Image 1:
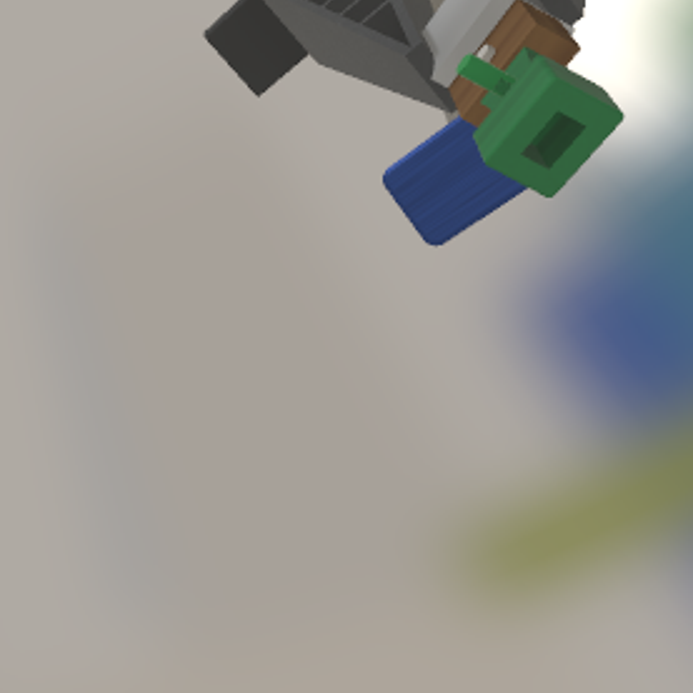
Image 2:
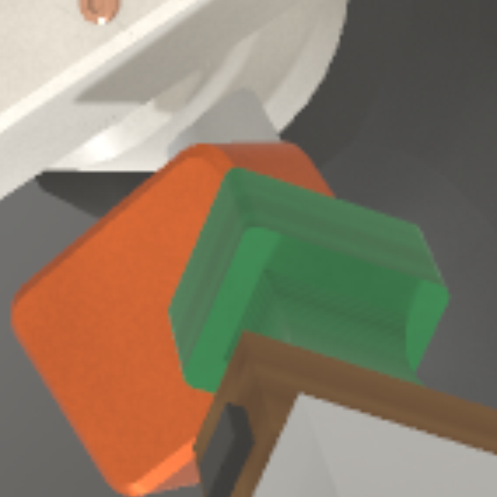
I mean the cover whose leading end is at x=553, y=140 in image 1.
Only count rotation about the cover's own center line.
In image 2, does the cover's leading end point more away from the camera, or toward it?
away
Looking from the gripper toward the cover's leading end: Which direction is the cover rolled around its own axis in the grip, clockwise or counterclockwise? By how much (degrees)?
clockwise, 19°
